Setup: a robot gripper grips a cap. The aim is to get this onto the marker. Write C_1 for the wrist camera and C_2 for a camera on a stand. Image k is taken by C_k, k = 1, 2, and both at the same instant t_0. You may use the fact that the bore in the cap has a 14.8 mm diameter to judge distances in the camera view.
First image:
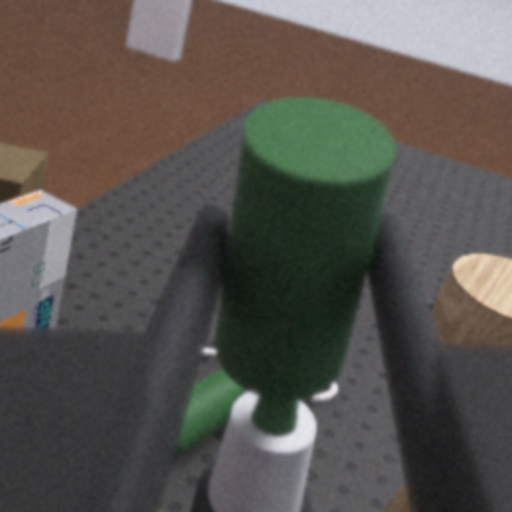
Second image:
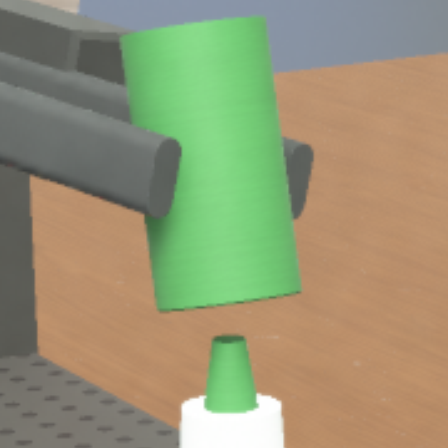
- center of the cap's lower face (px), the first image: [280, 346]
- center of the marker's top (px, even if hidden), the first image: [287, 366]
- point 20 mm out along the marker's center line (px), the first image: [320, 236]
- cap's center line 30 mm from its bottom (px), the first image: [315, 160]
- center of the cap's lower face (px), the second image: [229, 302]
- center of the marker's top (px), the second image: [228, 338]
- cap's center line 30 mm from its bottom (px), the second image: [196, 55]
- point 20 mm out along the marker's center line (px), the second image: [223, 176]
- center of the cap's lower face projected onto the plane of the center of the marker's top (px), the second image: [230, 333]
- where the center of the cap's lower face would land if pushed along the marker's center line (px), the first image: [274, 371]
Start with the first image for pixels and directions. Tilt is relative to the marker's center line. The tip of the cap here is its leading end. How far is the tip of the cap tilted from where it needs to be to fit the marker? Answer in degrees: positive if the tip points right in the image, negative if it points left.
+2.3°
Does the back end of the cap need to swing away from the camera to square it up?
Yes
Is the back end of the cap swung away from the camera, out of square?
No
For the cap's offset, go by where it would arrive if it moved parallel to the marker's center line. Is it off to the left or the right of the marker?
left
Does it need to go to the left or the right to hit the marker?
right
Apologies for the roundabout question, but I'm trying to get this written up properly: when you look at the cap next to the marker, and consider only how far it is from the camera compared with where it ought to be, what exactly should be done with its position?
Move it farther from the camera
